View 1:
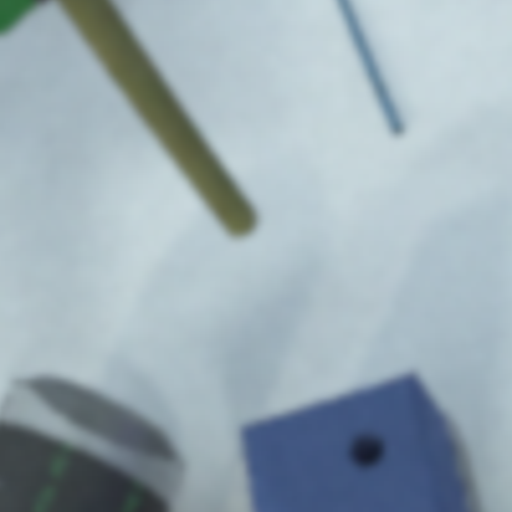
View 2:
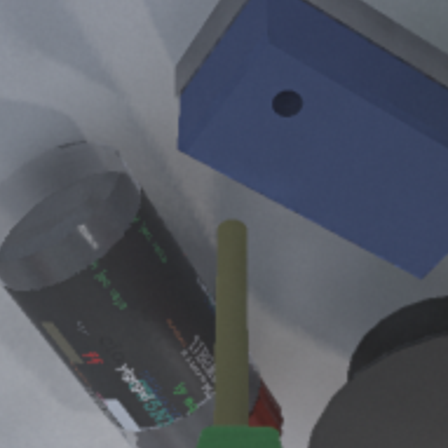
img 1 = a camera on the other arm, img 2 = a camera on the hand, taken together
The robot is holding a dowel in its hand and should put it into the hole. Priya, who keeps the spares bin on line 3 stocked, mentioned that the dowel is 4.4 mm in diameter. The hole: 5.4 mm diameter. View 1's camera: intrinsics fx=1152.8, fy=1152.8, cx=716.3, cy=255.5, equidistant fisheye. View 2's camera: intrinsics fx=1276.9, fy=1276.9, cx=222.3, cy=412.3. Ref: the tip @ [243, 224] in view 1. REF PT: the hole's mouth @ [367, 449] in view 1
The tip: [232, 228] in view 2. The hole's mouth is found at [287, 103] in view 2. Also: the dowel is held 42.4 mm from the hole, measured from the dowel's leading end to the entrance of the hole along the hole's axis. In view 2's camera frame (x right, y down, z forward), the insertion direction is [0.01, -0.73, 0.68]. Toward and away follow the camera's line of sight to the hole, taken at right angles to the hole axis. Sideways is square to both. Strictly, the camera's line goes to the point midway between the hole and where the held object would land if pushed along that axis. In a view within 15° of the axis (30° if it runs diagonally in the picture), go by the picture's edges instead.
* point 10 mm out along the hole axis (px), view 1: [343, 423]
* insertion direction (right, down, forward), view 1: [0.06, 0.50, 0.86]
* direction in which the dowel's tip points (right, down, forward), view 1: [0.06, 0.50, 0.87]
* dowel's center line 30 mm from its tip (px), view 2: [231, 377]
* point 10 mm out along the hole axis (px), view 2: [288, 137]
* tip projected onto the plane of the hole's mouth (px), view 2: [233, 67]
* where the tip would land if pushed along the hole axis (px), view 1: [358, 377]

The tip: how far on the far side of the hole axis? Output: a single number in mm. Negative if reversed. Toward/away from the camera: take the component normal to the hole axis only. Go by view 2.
-7

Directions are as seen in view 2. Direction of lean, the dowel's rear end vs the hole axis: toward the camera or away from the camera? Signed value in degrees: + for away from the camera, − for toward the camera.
1

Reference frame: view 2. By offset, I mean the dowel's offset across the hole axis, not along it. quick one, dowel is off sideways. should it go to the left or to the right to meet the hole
to the right

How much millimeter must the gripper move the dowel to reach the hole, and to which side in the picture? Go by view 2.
9 mm to the right

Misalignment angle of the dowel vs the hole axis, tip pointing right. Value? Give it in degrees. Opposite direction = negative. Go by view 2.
0
